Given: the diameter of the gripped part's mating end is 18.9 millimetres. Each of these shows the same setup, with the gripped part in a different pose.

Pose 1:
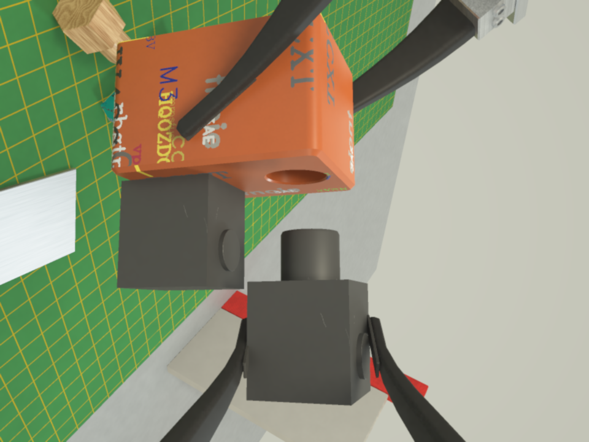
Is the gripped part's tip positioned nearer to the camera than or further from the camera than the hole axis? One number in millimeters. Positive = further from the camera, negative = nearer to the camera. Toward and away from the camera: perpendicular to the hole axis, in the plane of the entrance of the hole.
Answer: 4.4

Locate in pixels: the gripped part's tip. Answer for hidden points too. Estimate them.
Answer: [309, 232]

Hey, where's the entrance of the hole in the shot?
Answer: [296, 177]

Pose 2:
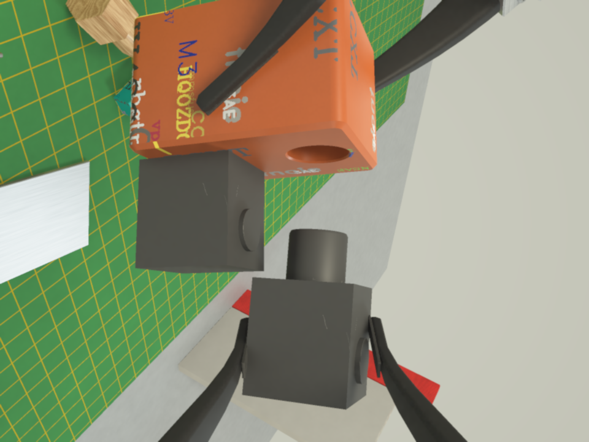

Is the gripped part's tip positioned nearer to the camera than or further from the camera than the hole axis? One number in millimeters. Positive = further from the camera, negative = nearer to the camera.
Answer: 9.4

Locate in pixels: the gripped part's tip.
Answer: [318, 232]

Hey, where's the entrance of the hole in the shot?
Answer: [318, 154]

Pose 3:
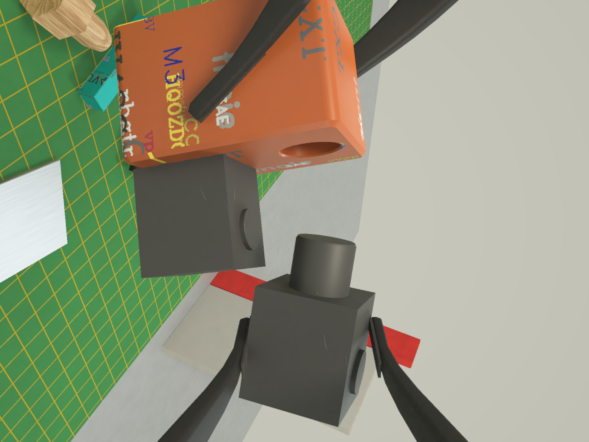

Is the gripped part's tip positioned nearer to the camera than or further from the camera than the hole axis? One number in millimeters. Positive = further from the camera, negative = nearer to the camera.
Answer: -1.1

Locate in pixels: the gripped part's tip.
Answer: [326, 239]

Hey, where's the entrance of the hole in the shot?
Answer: [310, 150]

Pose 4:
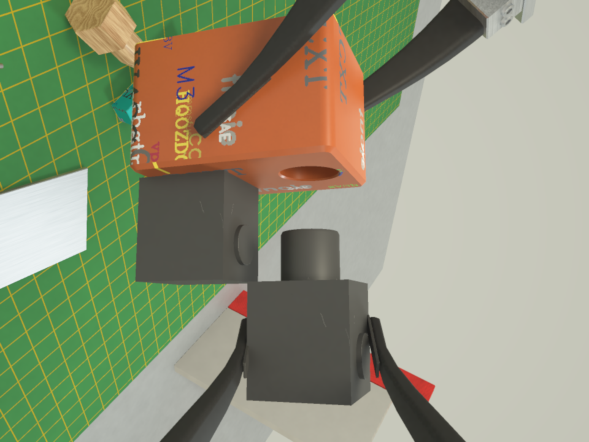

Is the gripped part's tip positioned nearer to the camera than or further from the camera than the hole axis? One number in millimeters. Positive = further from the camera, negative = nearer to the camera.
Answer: 0.0

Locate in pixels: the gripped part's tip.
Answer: [309, 232]

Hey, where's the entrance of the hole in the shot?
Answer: [309, 174]

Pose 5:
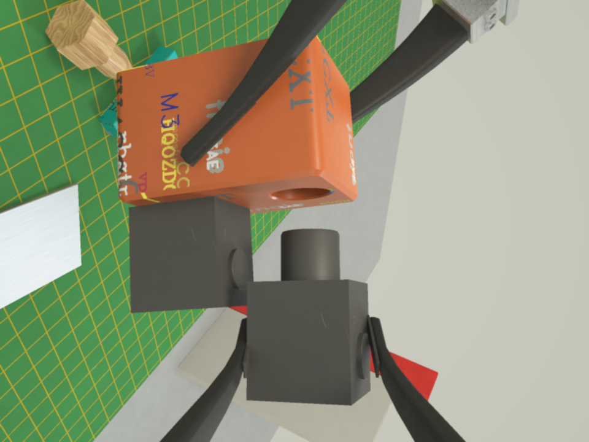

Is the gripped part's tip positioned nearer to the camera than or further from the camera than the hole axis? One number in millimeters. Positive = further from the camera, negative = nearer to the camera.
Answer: 0.7

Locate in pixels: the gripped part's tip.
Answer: [309, 232]

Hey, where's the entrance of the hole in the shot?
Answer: [300, 194]

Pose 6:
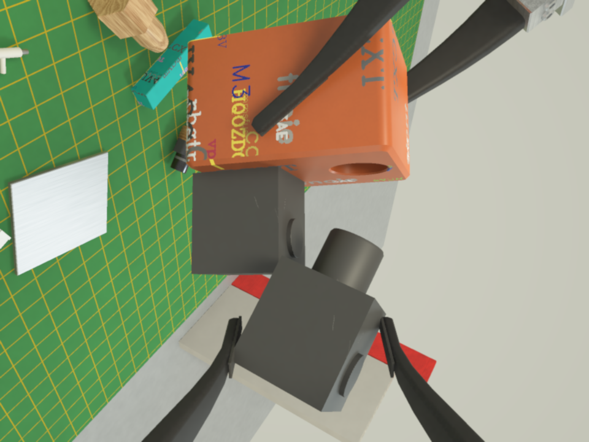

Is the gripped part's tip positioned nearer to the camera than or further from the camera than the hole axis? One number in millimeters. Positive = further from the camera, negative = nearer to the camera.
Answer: -5.0

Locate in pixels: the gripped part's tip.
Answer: [357, 241]

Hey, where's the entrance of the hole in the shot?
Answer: [359, 169]

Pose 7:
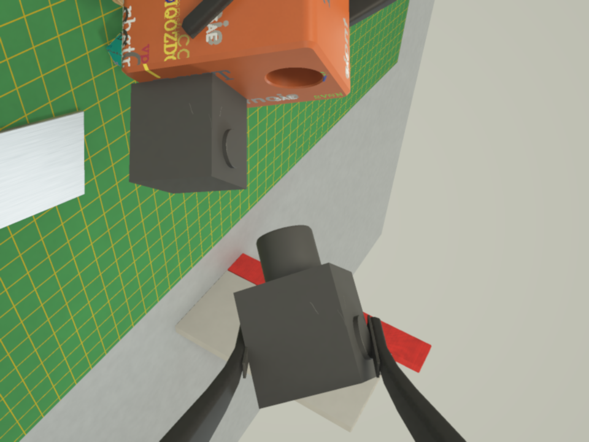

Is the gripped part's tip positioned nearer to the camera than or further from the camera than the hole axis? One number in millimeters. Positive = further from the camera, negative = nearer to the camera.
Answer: -1.6

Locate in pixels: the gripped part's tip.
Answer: [283, 234]

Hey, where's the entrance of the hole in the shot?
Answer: [294, 78]

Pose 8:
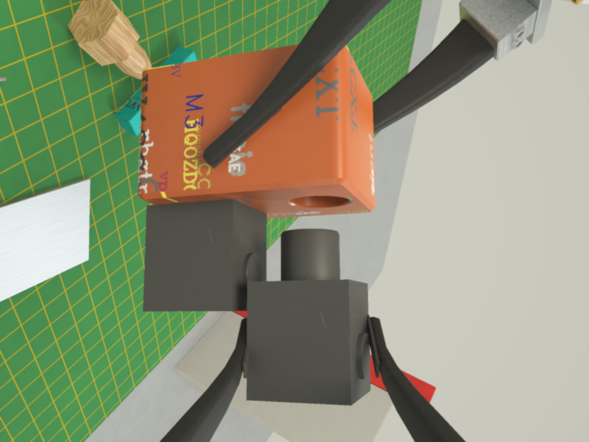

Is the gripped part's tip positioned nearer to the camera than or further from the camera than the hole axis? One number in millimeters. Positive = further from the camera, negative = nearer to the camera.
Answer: 0.9

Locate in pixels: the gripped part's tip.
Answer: [309, 232]

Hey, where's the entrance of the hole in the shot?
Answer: [319, 202]
